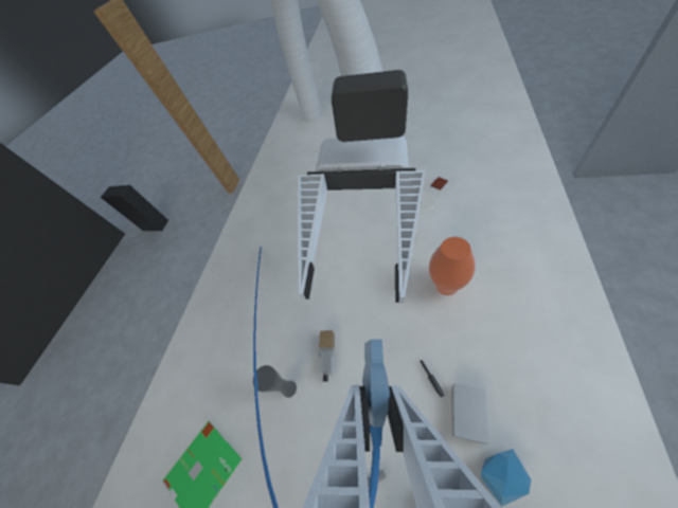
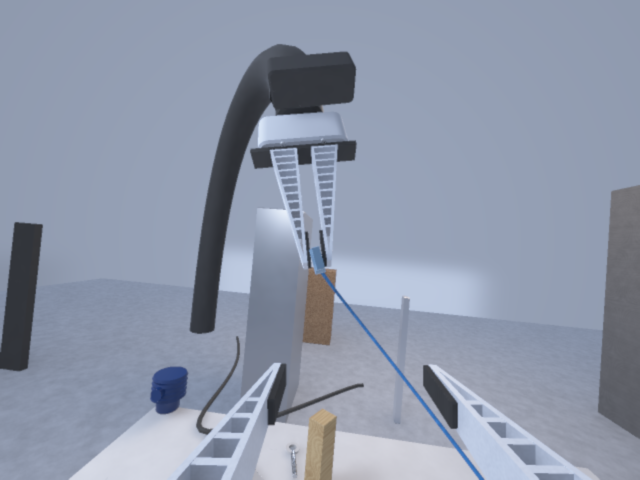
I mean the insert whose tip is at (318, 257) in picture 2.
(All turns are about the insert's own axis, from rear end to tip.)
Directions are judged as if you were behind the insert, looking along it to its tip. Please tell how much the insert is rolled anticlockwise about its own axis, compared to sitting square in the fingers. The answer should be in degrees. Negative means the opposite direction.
-9

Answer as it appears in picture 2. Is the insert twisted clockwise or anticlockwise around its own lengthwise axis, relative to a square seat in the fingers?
anticlockwise

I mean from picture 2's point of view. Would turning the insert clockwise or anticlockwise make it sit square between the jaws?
clockwise

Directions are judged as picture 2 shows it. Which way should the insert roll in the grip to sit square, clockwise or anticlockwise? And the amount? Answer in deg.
clockwise, 9 degrees
